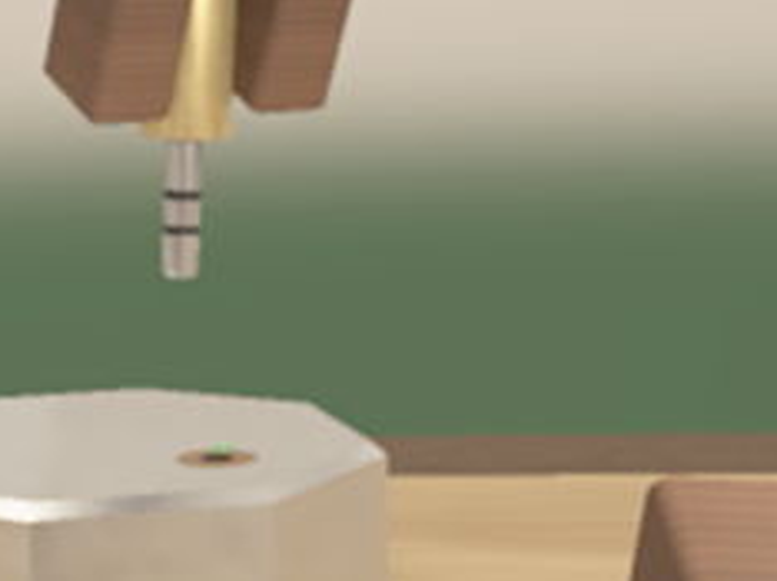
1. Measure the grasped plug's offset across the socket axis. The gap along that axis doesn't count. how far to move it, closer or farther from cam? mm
farther, 16.5 mm
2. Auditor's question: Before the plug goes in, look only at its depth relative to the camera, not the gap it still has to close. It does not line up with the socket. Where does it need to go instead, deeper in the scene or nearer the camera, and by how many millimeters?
Deeper in the scene, 16.5 mm
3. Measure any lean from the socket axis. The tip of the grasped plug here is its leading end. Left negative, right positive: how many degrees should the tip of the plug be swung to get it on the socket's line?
3.9°
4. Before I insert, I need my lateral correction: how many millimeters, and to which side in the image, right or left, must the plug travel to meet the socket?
3.3 mm, right
